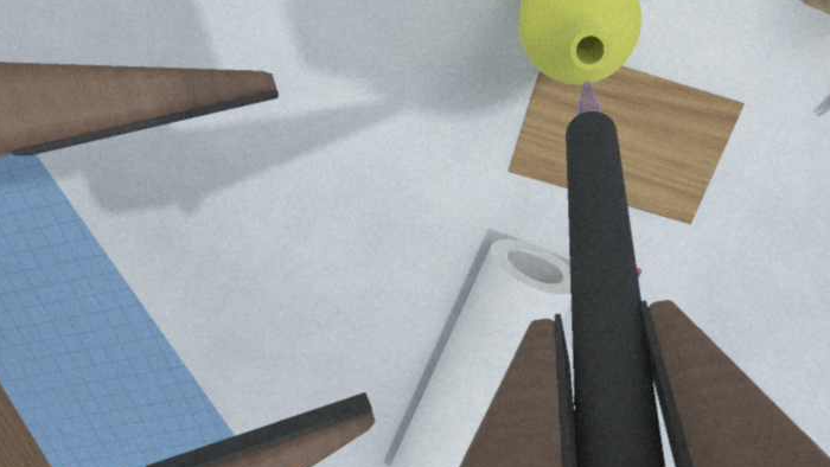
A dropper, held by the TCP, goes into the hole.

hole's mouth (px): (590, 50)
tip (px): (586, 83)
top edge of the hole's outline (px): (590, 35)
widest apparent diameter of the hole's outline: 29 px
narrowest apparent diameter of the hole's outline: 28 px
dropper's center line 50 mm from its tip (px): (599, 229)
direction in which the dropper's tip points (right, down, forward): [0.06, -0.61, 0.79]
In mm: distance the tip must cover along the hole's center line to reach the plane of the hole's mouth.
Unclear when looking along the axis: about 19 to 38 mm. A side view would help.
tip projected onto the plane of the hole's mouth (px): (577, 50)
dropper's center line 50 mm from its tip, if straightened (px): (610, 165)
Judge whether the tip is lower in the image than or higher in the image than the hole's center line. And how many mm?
lower, 0.2 mm
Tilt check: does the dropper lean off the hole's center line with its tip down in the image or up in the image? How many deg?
up, 12 degrees
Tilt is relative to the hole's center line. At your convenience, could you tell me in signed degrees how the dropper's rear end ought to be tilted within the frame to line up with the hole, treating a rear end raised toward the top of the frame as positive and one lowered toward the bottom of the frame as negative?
+12°
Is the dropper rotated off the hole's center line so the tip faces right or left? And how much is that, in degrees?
right, 1 degree
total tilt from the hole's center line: 12 degrees
